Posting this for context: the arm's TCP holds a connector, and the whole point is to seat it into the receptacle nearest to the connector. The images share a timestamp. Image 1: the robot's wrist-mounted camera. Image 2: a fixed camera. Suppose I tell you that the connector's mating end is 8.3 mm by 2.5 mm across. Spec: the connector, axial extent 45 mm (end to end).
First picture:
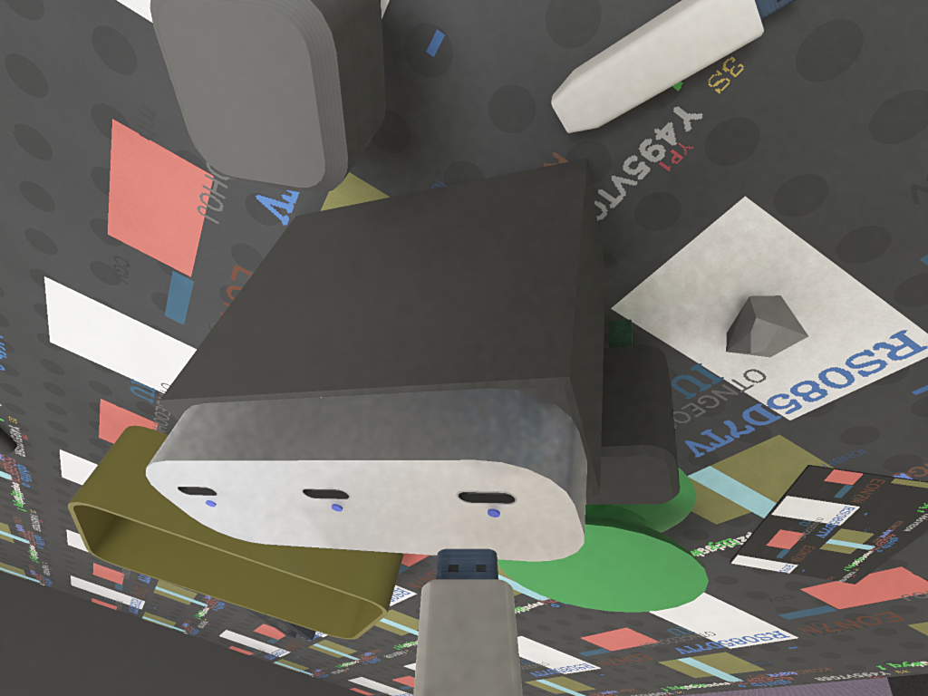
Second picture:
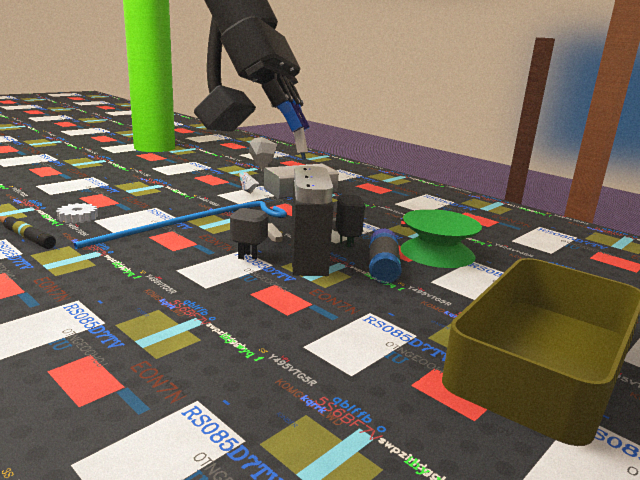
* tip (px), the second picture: (304, 159)
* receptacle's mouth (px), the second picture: (305, 169)
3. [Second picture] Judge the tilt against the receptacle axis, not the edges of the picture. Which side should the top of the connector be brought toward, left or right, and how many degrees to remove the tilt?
Right, 13.7°
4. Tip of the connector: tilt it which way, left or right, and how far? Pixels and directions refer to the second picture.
13.7° to the left
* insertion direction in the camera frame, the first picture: [0.19, -0.71, 0.67]
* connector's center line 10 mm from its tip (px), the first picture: (467, 621)
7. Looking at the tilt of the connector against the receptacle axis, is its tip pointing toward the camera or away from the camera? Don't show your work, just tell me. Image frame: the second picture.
toward
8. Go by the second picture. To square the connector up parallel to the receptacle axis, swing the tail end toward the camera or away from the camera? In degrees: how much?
15.1 degrees toward
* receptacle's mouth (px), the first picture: (486, 497)
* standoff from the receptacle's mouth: 9.5 mm
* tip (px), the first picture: (467, 553)
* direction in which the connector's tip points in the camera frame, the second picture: [0.19, 0.98, 0.12]
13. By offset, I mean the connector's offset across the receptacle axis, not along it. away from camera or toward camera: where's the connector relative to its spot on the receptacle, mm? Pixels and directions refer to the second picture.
toward camera, 0.8 mm
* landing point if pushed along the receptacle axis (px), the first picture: (479, 492)
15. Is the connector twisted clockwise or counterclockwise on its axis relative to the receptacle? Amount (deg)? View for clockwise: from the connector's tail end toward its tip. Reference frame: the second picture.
16.2 degrees clockwise
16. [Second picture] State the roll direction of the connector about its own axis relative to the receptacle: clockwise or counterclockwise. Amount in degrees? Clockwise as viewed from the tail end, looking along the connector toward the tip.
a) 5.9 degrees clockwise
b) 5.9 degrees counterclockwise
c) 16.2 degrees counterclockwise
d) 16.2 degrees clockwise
d
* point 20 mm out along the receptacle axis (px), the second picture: (306, 148)
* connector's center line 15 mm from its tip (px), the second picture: (301, 144)
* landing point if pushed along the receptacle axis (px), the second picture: (303, 169)
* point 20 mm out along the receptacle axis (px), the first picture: (460, 640)
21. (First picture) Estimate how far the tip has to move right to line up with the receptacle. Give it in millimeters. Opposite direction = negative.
1.2
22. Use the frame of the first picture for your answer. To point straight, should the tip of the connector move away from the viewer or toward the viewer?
toward
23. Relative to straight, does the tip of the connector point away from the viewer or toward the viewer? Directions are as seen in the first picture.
away
